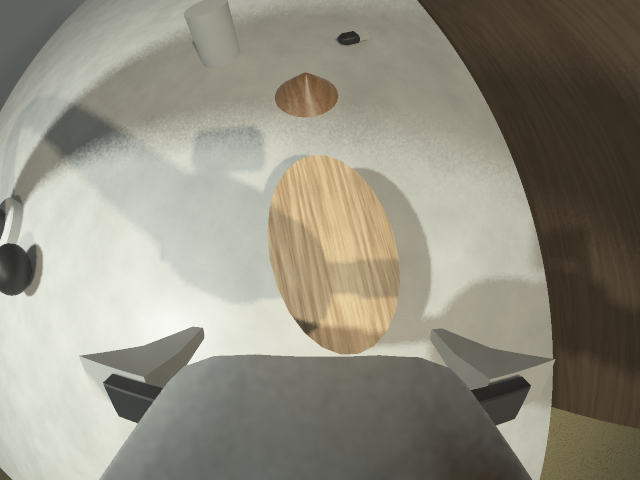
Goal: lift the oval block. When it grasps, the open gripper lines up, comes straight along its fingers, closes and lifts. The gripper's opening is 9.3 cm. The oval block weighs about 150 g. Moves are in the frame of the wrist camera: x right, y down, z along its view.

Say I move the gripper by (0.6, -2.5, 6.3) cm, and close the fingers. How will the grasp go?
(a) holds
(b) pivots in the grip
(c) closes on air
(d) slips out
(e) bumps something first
a

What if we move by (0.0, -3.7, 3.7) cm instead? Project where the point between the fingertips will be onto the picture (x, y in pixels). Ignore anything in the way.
(317, 243)

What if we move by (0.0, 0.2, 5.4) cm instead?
(318, 309)

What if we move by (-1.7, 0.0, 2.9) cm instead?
(283, 317)

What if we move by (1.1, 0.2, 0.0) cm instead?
(345, 343)
